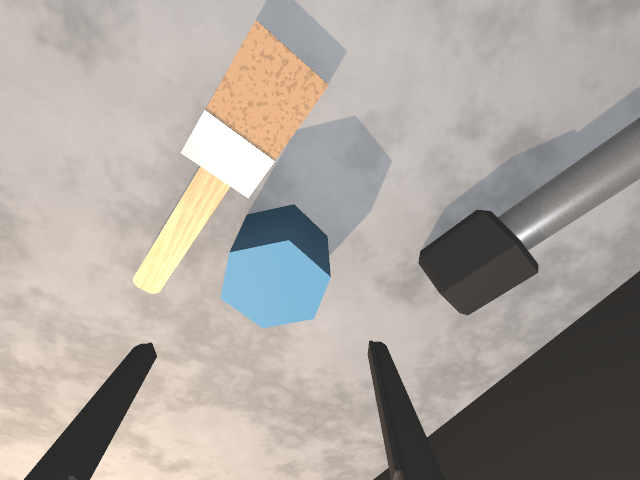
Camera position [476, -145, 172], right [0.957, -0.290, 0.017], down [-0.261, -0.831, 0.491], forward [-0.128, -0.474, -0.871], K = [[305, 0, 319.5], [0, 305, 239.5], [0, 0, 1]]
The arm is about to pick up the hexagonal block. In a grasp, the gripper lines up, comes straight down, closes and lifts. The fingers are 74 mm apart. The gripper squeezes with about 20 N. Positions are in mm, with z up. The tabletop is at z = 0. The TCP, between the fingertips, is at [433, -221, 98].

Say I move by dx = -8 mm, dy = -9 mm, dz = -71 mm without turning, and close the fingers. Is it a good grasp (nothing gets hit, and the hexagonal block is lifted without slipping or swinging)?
Yes

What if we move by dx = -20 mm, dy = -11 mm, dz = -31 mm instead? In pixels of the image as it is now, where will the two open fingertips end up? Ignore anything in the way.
[160, 320] and [320, 319]

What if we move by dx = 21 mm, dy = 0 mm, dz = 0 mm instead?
[209, 335] and [427, 334]

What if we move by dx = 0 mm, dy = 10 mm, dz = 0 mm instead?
[139, 330] and [362, 328]
